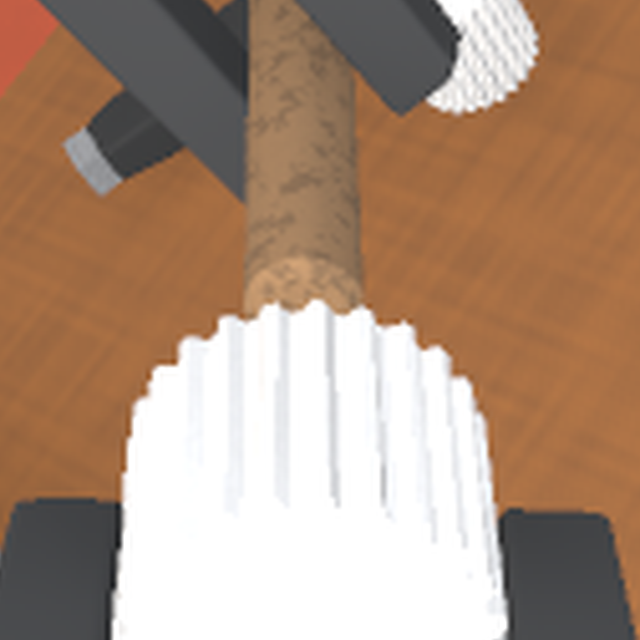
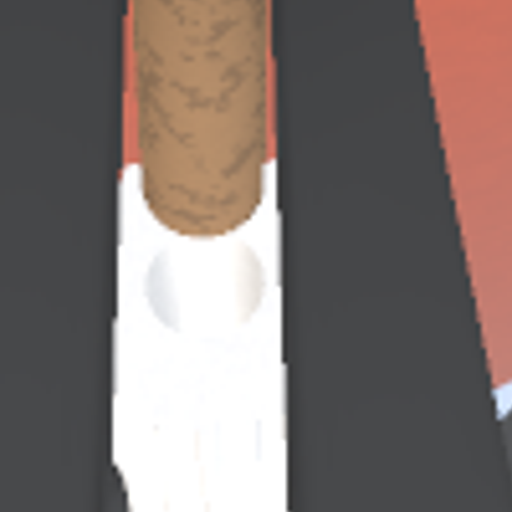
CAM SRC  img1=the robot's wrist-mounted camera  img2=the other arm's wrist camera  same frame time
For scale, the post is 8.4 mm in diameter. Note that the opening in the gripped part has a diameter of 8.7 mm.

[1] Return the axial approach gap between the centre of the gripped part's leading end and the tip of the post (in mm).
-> 14
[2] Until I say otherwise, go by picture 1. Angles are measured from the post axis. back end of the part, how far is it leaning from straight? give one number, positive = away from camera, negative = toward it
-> -4.8°
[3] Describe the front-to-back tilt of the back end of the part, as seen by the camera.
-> Leaning toward the camera
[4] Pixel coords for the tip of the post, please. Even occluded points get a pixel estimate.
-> (304, 314)
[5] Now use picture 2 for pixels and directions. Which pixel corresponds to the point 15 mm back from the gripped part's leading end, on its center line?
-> (217, 383)
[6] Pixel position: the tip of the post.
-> (202, 189)
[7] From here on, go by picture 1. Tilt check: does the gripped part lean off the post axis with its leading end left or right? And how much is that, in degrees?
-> 0.1° left
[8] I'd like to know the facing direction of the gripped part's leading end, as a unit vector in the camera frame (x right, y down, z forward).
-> [0.01, -0.56, 0.83]
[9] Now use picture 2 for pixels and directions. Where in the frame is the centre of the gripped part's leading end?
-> (205, 283)
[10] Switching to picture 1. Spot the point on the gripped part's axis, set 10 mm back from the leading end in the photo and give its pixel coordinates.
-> (308, 546)
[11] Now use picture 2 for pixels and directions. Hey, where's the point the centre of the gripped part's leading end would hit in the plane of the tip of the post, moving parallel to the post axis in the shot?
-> (203, 188)
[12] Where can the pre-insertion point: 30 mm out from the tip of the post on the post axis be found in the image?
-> (205, 376)
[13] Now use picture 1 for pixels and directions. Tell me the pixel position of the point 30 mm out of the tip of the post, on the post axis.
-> (307, 622)
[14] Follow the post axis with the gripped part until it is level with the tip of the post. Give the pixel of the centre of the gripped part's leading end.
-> (305, 314)
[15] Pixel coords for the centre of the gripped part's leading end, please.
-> (307, 449)
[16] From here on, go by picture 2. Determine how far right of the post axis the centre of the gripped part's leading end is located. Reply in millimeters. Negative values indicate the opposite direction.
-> 0
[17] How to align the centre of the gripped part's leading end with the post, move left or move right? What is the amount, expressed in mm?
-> 0 mm
